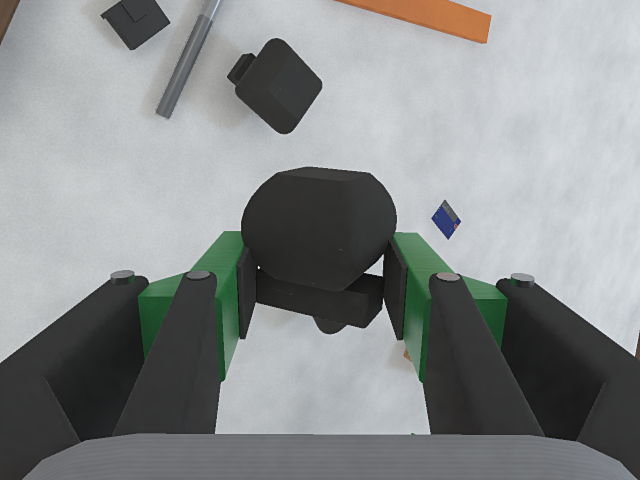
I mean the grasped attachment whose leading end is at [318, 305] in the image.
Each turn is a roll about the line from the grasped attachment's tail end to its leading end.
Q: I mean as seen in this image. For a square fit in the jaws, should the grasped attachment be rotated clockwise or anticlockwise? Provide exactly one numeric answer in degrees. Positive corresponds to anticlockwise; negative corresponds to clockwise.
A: 26
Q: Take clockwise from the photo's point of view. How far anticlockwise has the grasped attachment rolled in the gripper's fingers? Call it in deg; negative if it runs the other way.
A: -26
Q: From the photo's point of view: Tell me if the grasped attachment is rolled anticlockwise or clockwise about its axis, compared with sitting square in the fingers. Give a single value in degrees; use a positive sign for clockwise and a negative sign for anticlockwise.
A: 26
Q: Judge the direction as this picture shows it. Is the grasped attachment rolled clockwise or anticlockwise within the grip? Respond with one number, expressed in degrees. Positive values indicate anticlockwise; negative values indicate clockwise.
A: -26
